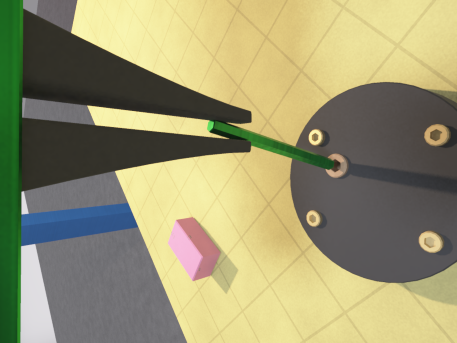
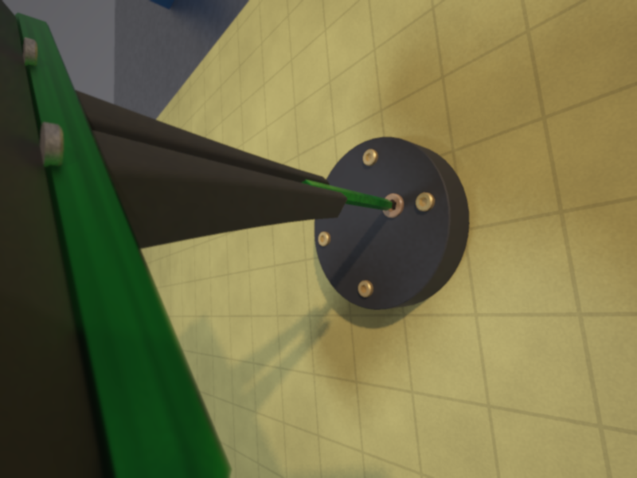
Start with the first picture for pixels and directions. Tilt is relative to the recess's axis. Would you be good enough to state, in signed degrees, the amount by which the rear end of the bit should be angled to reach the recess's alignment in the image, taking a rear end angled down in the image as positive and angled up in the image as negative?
+14°
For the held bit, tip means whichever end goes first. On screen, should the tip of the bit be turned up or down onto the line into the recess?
up
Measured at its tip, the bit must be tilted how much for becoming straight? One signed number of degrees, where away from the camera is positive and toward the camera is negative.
+6°
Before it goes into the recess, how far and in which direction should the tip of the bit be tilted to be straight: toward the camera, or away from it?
6° away from the camera
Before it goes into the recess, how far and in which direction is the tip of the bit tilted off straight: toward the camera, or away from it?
6° toward the camera
